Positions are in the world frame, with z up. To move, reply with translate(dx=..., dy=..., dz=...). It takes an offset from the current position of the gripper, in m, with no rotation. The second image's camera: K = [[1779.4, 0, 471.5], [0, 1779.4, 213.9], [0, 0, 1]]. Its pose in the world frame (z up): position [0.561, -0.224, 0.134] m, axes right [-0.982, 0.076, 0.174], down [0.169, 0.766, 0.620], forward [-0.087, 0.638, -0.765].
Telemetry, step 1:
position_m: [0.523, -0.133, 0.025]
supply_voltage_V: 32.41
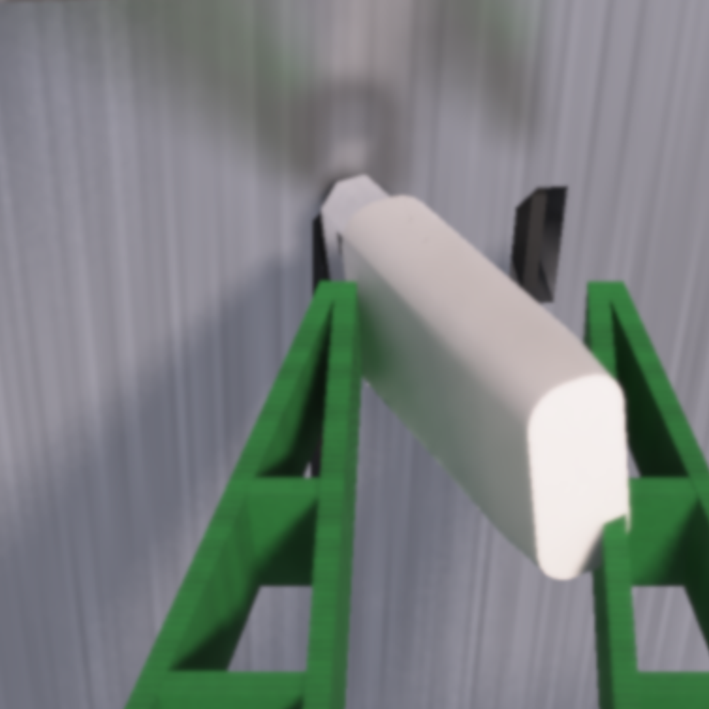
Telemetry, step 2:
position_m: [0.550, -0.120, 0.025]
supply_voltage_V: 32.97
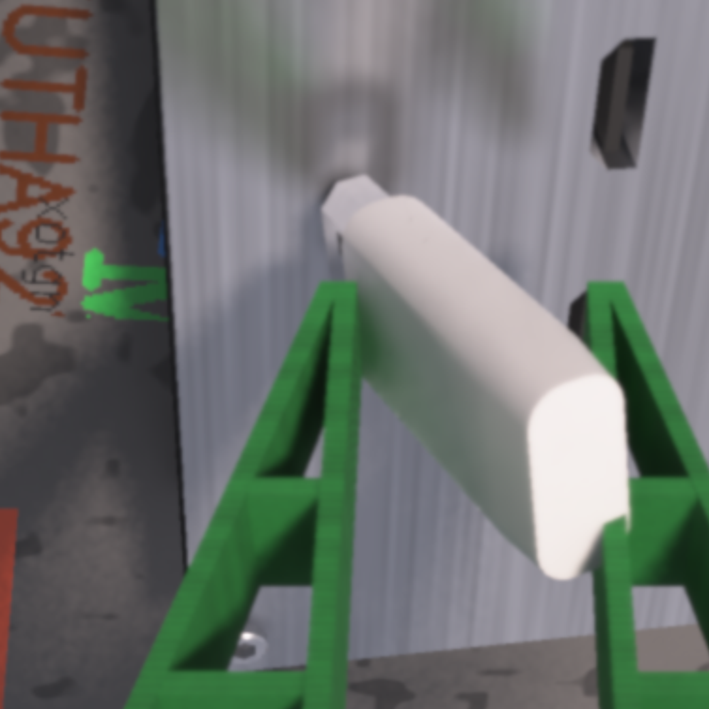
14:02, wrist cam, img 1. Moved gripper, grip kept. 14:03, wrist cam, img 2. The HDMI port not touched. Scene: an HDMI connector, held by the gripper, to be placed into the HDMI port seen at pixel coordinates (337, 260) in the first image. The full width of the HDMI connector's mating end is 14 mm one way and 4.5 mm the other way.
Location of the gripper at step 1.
[0.523, -0.133, 0.025]
